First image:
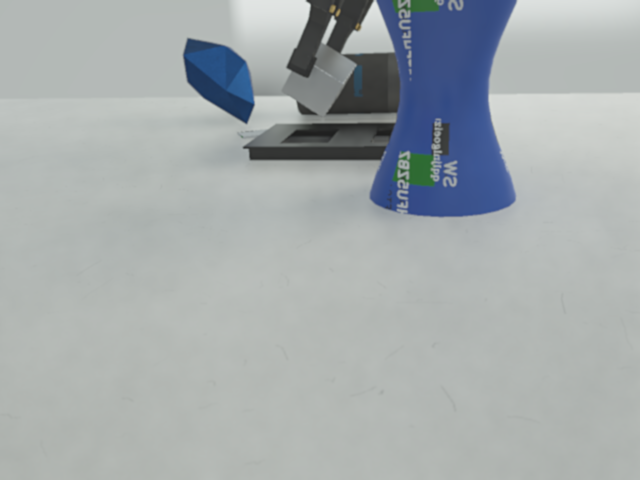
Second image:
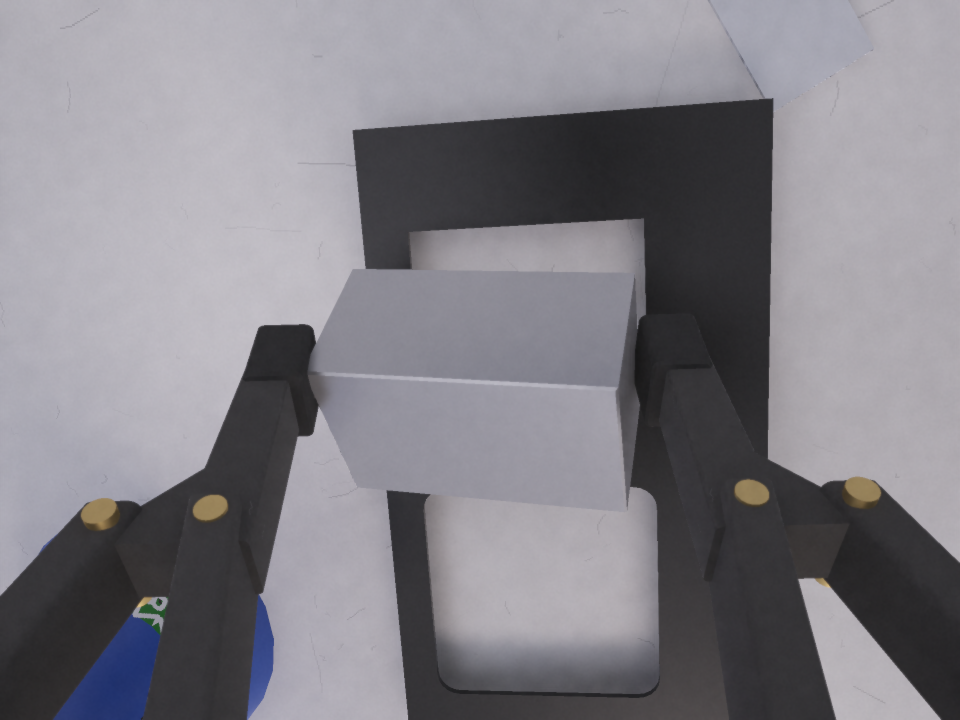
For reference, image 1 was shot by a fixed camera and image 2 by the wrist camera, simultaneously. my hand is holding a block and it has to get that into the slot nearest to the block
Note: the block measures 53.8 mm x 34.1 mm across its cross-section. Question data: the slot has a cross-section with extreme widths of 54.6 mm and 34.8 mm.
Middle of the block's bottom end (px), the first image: [311, 93]
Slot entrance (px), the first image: [311, 135]
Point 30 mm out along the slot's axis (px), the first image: [309, 94]
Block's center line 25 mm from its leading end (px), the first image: [327, 63]
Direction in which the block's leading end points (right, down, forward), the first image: [-0.47, 0.71, 0.52]
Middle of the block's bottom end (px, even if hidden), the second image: [501, 335]
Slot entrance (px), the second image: [527, 300]
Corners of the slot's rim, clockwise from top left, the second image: [407, 232], [644, 218], [647, 368], [419, 376]
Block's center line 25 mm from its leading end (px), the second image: [473, 432]
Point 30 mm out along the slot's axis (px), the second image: [516, 323]
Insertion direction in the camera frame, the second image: [0.13, -0.23, 0.96]
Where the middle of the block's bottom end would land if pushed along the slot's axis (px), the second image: [514, 309]
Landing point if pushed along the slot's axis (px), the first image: [313, 136]
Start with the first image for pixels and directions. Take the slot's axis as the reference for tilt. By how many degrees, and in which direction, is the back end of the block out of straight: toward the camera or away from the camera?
17°, toward the camera
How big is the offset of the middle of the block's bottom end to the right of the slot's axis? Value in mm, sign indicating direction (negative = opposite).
1.4
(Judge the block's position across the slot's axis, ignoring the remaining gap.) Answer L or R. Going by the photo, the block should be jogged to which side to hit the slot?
L
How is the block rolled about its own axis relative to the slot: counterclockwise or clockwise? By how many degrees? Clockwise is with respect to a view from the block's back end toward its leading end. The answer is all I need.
0 deg
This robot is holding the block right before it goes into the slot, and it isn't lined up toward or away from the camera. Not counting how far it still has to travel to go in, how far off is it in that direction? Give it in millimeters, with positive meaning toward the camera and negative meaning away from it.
+3.5 mm
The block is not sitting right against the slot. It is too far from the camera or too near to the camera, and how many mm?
Too near to the camera, by 3.5 mm.
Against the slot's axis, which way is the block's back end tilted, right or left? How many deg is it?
Right, 30 deg
